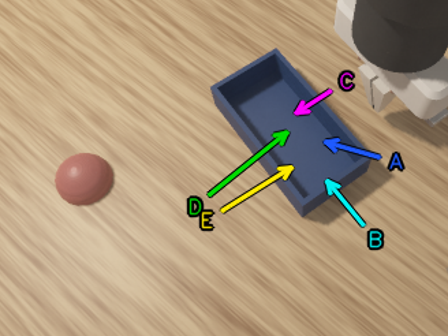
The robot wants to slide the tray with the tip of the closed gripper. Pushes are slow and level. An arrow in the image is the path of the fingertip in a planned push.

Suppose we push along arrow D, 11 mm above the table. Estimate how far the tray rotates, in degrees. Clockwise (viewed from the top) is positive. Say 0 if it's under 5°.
0
